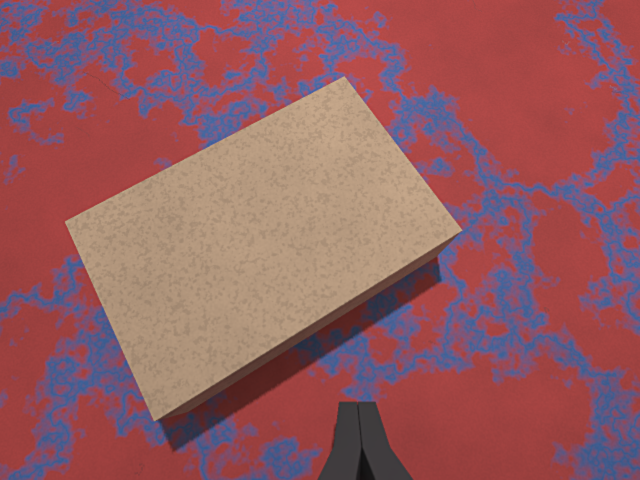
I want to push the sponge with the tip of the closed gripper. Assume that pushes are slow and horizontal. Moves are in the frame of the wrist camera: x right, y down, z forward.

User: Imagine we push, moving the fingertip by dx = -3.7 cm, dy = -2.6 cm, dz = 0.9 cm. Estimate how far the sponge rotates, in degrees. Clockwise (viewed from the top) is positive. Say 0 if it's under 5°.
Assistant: 16
